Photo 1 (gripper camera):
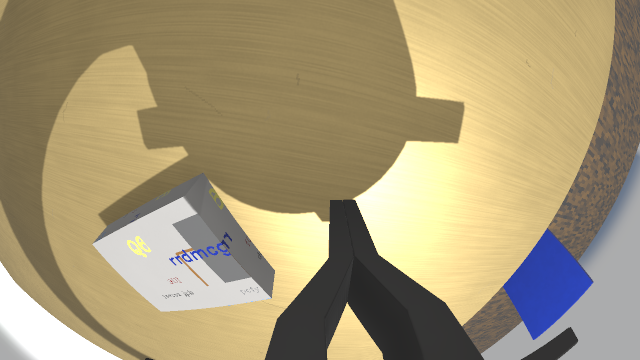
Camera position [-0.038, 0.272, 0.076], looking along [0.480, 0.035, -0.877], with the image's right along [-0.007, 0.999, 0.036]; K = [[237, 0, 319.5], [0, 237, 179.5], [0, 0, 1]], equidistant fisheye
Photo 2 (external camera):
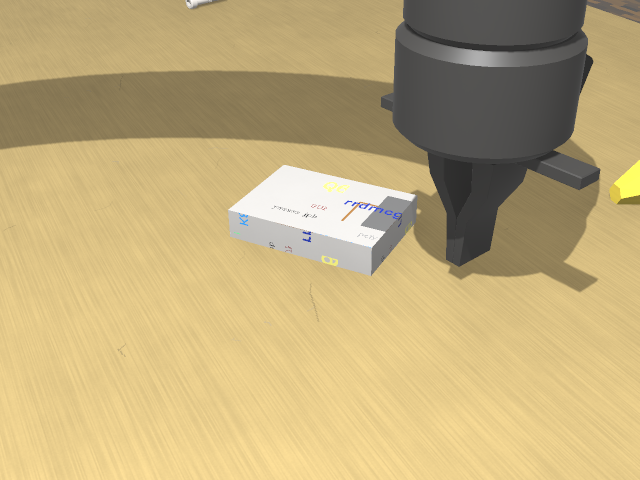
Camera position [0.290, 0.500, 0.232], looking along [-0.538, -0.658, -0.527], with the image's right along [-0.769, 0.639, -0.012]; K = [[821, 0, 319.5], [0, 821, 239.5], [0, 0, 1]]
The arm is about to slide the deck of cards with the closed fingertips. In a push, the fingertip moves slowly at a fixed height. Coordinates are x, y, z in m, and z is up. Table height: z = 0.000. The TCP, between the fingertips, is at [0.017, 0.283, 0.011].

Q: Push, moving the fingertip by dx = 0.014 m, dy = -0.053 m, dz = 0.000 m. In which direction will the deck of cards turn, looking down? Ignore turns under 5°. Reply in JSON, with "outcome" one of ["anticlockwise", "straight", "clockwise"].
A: {"outcome": "straight"}
